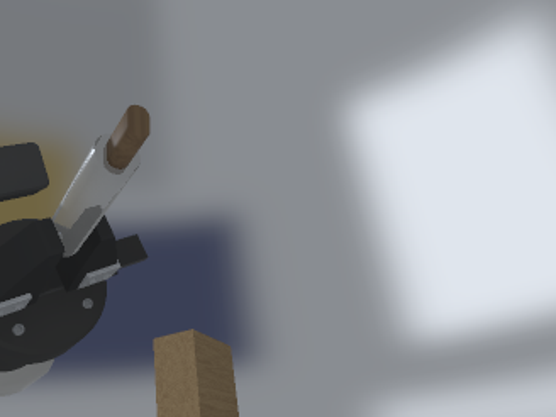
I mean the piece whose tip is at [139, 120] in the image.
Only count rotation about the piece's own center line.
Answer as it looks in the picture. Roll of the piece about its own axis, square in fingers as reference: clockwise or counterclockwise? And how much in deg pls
25.5 deg clockwise
